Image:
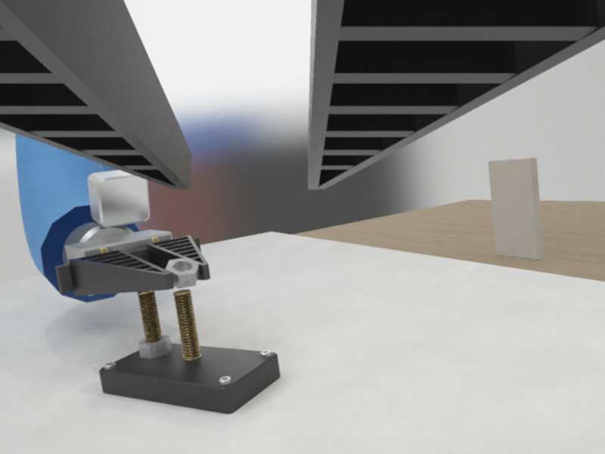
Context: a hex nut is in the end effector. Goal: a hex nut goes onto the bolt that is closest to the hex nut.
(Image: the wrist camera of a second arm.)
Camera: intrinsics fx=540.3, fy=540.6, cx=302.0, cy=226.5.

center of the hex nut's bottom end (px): (182, 279)
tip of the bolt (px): (181, 291)
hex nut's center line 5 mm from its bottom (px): (182, 271)
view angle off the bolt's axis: 78°
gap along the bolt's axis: 6.9 mm
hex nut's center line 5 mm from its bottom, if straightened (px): (180, 270)
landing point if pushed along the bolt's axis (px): (184, 292)
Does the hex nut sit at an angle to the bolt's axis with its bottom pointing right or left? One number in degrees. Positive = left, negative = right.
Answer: 9
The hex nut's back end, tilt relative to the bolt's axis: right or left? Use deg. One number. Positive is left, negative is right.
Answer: -9
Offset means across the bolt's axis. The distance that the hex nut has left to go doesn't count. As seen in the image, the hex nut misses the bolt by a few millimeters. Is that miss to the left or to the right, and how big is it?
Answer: To the right, 1.1 mm
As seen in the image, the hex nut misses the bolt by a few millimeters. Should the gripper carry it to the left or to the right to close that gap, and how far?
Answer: To the left, 1.1 mm
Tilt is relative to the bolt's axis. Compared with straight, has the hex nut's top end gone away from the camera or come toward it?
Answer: Toward
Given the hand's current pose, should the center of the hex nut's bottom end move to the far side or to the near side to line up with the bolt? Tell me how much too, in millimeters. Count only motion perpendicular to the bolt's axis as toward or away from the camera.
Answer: Unclear from this view: probably between 2.0 mm to the near side and 10.0 mm to the far side. I'd look again from closer, or from another side.
